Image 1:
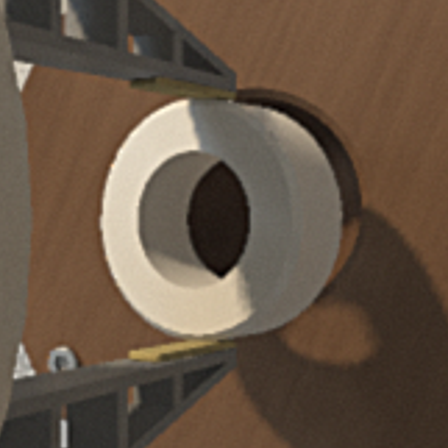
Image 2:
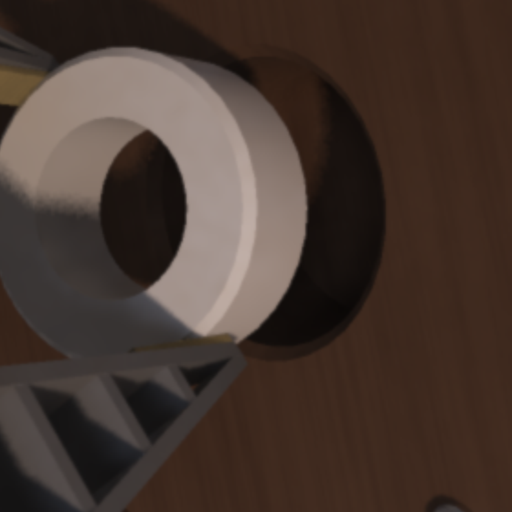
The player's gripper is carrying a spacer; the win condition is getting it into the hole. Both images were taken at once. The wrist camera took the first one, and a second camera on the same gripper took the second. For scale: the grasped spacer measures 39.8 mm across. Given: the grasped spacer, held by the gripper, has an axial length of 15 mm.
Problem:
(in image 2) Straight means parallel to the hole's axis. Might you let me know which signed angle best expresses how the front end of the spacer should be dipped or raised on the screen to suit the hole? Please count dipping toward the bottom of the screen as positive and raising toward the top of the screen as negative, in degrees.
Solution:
-4°

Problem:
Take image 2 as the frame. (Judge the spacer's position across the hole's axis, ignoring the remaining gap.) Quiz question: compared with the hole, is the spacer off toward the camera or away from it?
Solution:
Away from it

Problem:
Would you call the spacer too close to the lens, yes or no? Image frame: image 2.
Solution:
No

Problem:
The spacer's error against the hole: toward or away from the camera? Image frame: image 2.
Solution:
Away

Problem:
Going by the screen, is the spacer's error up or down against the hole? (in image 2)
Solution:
The error is up on the screen.

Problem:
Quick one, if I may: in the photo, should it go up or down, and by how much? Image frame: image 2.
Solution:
Down, 0.9 mm

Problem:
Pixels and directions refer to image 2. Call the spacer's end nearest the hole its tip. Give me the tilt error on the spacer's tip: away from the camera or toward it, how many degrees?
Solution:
Away from the camera, 15°

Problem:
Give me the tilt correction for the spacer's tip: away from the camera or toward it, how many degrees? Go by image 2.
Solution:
Toward the camera, 15°

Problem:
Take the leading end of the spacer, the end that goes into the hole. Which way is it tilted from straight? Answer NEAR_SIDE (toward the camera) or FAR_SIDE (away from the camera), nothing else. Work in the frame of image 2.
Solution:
FAR_SIDE
